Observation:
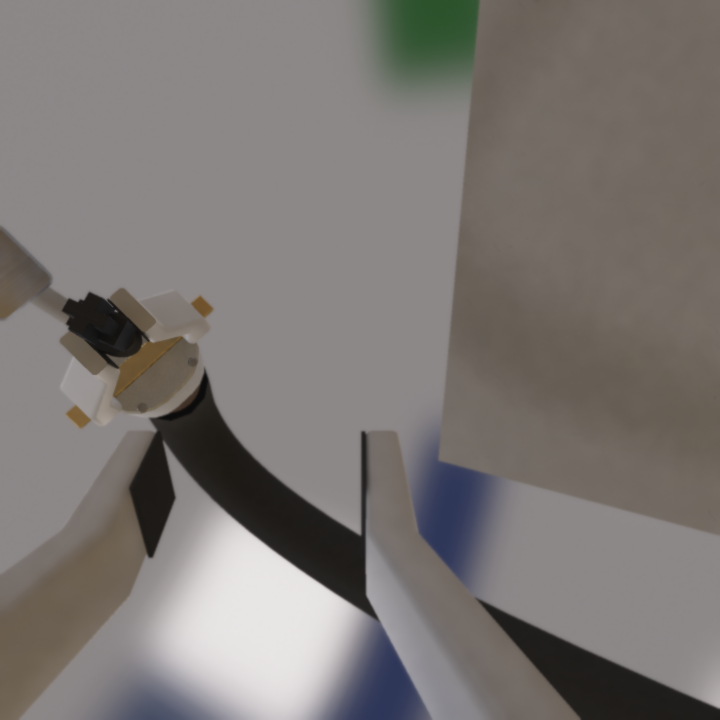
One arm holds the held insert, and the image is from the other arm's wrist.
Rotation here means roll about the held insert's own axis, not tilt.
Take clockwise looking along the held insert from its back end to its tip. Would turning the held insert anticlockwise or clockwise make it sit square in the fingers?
Anticlockwise

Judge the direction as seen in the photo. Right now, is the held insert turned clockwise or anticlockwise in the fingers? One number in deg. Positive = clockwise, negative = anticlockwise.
-20

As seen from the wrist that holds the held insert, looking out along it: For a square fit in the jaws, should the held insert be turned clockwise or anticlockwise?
Anticlockwise
